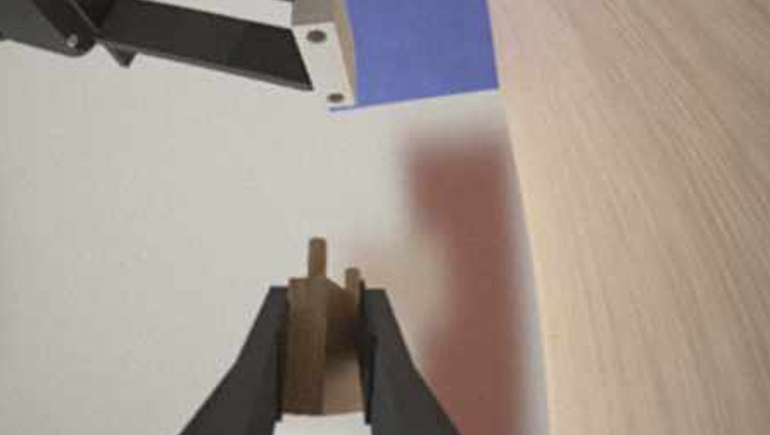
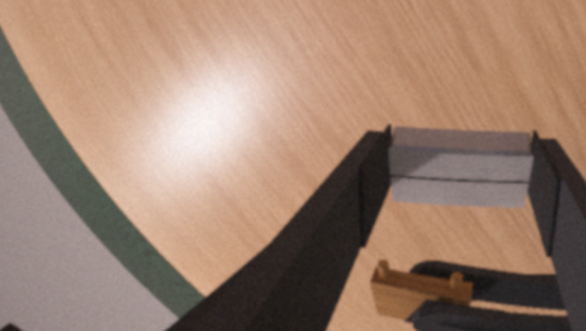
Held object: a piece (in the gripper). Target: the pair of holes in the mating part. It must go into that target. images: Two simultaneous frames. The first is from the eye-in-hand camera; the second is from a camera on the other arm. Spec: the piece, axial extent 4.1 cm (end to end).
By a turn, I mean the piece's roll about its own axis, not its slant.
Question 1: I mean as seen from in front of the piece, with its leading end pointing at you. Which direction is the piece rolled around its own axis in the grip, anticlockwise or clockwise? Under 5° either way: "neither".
clockwise
